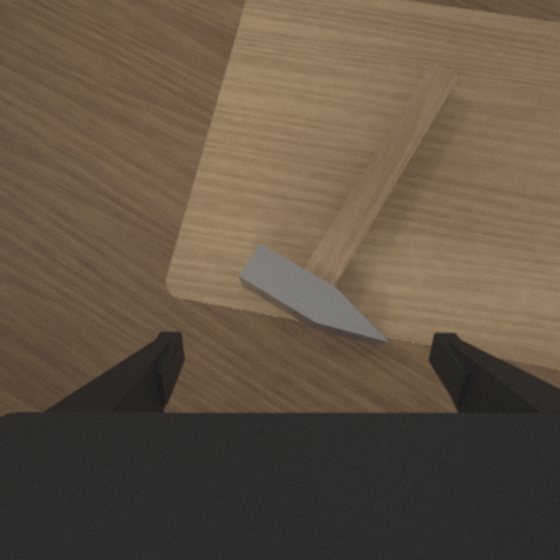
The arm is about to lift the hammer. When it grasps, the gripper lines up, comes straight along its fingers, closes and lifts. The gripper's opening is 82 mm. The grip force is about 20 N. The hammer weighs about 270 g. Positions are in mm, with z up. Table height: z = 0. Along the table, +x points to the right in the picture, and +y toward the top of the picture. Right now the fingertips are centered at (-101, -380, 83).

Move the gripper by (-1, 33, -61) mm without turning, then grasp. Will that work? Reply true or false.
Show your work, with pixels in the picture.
Open fingertips: (216, 292) and (374, 292)
Their height above the table: 22 mm
Way in: clear.
The fingers overlap it by 3 mm from their tips.
They meet a corner or a slope.
That's too steep for friction to hold.
Answer: false

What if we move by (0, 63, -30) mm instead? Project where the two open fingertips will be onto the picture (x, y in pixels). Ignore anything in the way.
(210, 212) and (388, 213)

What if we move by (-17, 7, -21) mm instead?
(154, 333) and (363, 333)

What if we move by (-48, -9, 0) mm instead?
(34, 374) and (287, 374)

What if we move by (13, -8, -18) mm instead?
(229, 372) and (448, 372)
